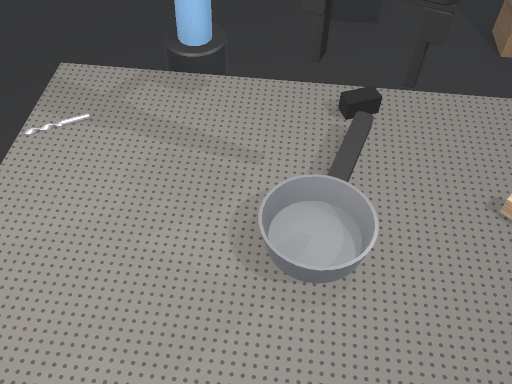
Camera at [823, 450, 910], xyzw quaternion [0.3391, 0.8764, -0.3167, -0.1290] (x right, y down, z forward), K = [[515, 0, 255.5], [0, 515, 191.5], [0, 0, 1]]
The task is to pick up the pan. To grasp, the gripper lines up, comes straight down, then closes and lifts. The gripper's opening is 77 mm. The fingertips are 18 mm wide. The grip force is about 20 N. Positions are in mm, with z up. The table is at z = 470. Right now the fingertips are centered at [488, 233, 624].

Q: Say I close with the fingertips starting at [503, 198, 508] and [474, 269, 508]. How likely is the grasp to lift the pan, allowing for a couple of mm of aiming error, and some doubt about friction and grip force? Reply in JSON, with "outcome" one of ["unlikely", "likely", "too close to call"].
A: {"outcome": "unlikely"}
